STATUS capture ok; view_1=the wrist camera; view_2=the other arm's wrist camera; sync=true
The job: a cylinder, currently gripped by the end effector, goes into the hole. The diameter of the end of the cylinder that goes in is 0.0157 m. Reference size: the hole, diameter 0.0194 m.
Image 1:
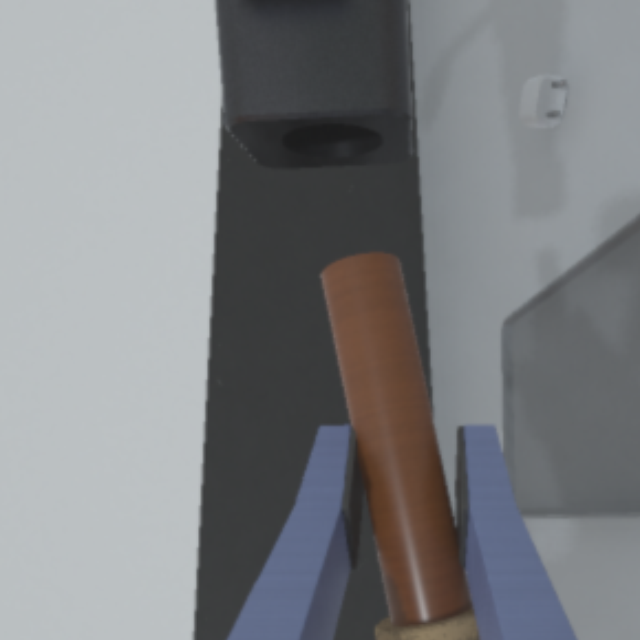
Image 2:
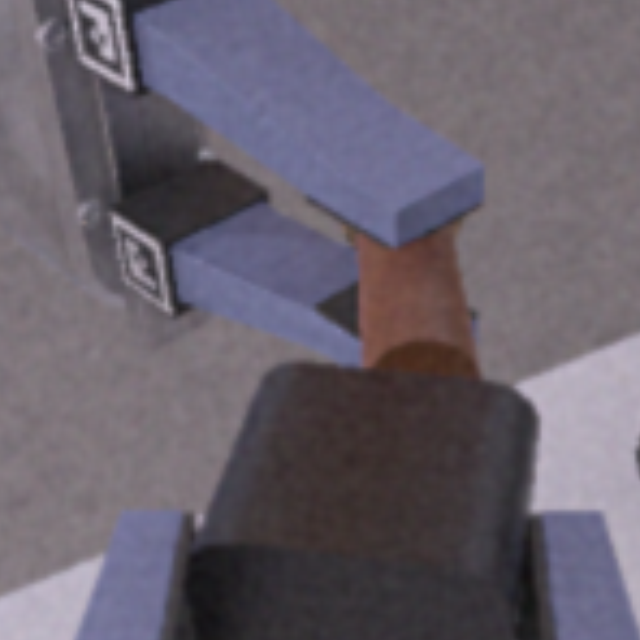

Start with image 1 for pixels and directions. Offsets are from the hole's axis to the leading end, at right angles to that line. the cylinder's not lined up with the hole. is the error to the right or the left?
to the right
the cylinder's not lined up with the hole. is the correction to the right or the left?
to the left
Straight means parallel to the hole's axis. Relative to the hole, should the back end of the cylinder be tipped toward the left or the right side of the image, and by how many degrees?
Toward the left side, 8.3 degrees
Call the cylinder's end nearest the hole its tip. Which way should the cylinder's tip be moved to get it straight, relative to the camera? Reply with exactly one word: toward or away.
toward
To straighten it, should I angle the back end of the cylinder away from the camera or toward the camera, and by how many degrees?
Away from the camera, 13.0 degrees
